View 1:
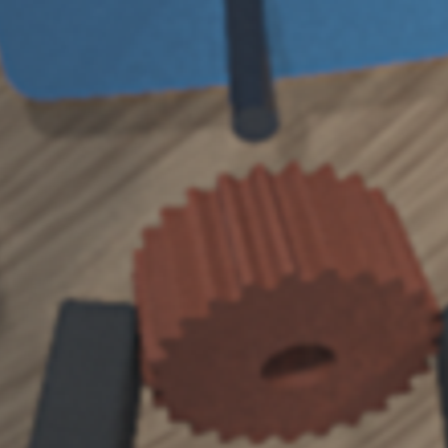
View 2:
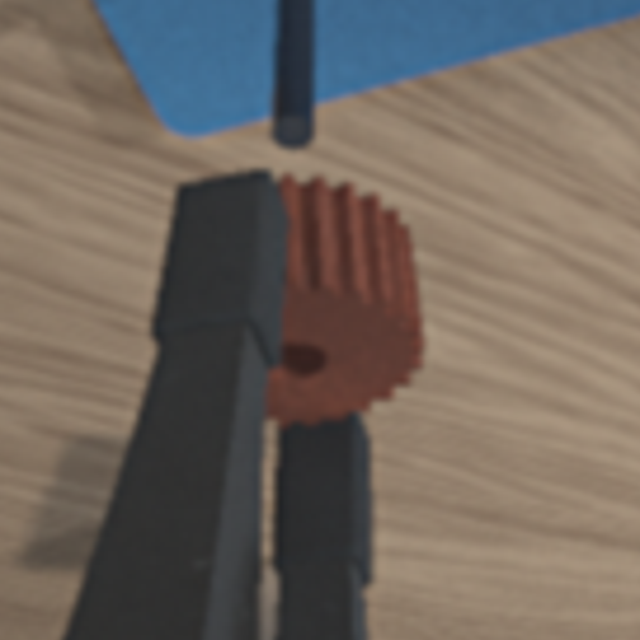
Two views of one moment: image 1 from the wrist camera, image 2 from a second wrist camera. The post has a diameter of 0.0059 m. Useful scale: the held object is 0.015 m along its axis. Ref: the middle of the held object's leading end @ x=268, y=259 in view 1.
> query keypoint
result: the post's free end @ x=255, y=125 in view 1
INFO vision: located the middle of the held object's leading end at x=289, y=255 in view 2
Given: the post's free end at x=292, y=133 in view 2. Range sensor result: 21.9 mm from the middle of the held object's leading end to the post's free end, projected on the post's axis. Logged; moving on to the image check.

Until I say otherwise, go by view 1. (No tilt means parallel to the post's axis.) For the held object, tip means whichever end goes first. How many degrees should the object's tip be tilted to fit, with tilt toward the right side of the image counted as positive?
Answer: 7°
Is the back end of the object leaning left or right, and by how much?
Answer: Right, 7°
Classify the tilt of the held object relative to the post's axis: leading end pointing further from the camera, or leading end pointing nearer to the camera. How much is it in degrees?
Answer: 0°
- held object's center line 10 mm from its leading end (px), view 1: x=288, y=331
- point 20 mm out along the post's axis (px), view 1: x=267, y=246
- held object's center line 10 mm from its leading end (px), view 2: x=292, y=326
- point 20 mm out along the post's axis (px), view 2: x=291, y=243
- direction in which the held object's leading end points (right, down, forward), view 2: [-0.10, -0.70, 0.70]
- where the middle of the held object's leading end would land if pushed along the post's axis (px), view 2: x=291, y=133
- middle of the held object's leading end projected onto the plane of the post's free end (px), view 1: x=255, y=126
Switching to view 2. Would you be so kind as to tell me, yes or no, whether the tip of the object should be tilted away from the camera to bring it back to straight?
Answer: Yes
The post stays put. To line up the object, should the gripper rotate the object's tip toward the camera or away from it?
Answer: Rotate the tip 6° away from the camera.
